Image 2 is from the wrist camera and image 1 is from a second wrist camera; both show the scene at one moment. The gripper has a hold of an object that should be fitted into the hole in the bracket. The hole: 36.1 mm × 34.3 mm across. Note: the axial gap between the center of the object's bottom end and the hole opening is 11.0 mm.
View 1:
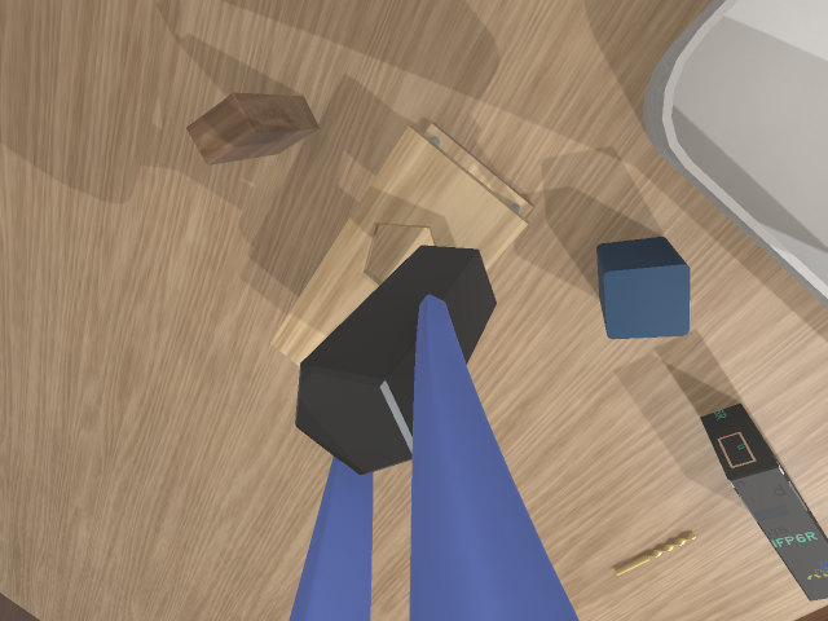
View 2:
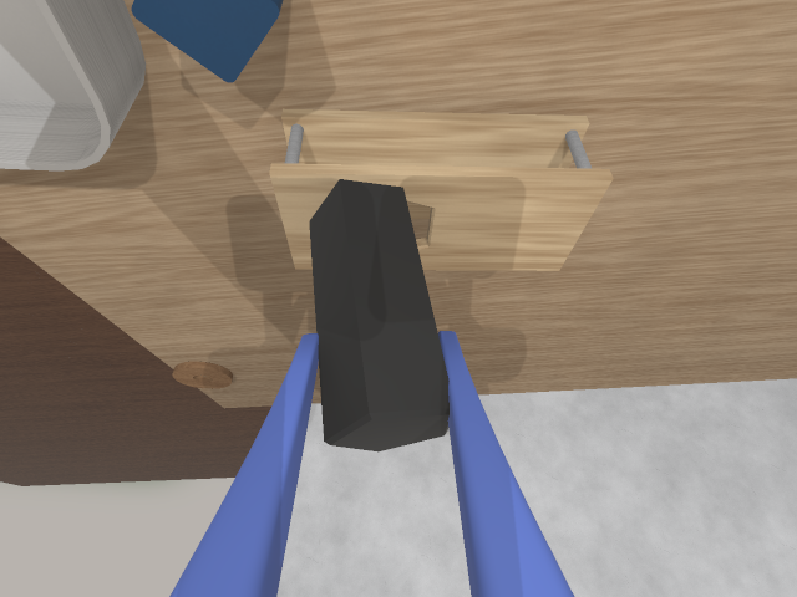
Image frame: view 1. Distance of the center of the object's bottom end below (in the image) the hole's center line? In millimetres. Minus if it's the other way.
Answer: +2.1
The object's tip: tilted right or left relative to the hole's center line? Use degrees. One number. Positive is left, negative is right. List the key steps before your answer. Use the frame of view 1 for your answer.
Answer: Tip at (451, 283)
50 mm back along its center line: (398, 356)
If it were straight, that would be at (413, 343)
The difference has a component of 15.9 px left
At about 3.38 px/mm, that's 15.9 / 3.38 = 4.7 mm
Its rear end leans asin(4.7 / 50) = 5° that way, so its tip points right
Answer: -5
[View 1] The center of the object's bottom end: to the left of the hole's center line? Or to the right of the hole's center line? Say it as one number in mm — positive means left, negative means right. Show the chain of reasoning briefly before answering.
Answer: Tip at (451, 283), hole at (401, 263)
Gap along the axis ≈ 11.0 mm
Pushed straight in, it lands at (457, 273)
Its miss has a component of 55.9 px right
Scale that way ≈ 2.39 px/mm
Offset = 55.9 / 2.39 = 23.4 mm
Answer: -23.4
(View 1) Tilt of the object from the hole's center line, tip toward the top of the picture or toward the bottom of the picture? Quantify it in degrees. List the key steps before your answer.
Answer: Tip at (451, 283)
50 mm back along its center line: (398, 356)
If it were straight, that would be at (413, 343)
The difference has a component of 15.9 px toward the bottom of the picture
At about 3.06 px/mm, that's 15.9 / 3.06 = 5.2 mm
Its rear end leans asin(5.2 / 50) = 6° that way, so its tip points toward the top of the picture
Answer: up, 6°
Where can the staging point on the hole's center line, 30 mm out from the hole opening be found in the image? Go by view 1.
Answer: (375, 289)
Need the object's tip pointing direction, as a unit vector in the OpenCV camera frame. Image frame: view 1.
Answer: [0.38, -0.47, 0.80]
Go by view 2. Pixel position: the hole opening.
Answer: (392, 228)
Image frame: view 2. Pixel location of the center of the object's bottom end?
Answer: (361, 212)
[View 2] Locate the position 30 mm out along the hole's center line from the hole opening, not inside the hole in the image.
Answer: (394, 288)
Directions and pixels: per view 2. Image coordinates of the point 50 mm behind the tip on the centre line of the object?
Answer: (380, 335)
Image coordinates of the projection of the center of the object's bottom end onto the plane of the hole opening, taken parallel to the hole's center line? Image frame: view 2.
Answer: (362, 191)
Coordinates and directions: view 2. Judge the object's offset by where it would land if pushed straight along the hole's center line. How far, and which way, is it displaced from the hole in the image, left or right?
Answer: 12.2 mm left
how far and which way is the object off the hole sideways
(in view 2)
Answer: 12.2 mm left
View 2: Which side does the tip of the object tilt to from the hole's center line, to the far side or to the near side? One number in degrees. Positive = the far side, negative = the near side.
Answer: -1
